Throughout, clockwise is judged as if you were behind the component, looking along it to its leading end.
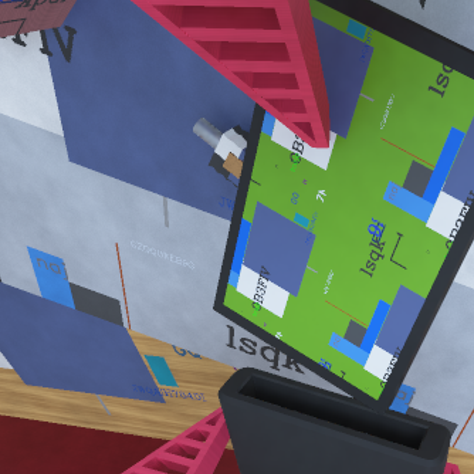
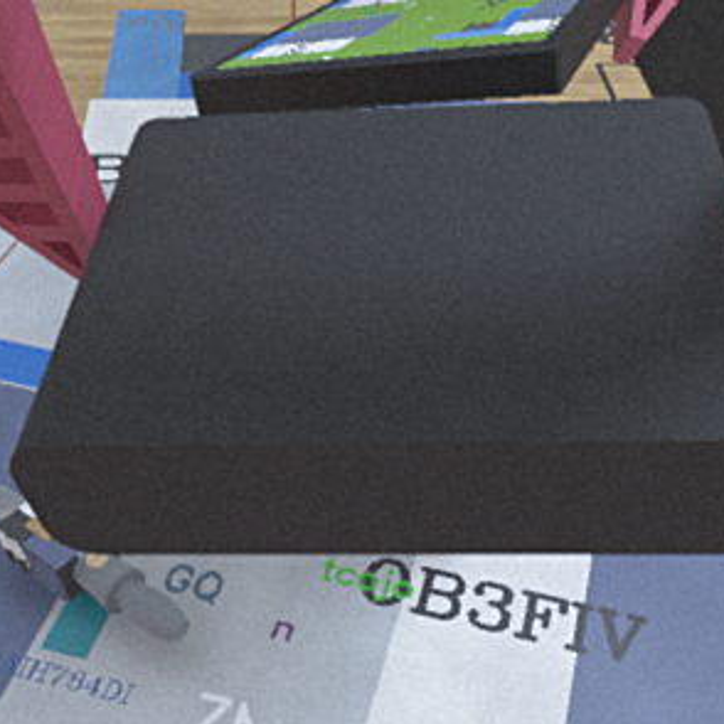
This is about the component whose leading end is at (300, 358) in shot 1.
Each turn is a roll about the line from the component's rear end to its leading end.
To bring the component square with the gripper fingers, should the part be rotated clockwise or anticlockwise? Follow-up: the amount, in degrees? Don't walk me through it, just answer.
anticlockwise, 22°
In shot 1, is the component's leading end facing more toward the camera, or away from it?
away
